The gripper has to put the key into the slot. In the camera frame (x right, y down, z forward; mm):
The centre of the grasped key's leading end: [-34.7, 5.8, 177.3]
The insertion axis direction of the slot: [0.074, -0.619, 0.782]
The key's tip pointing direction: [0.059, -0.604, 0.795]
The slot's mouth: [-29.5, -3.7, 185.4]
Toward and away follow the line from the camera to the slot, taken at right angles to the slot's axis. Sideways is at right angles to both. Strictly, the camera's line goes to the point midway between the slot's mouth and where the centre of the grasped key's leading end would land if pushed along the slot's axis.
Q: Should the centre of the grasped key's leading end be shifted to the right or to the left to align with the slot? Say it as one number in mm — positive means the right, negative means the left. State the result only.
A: 3

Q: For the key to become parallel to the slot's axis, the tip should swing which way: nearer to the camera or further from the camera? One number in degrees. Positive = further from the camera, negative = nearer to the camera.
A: -1

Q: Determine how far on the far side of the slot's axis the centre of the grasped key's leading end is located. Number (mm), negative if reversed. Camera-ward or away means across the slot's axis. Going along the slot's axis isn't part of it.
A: 4
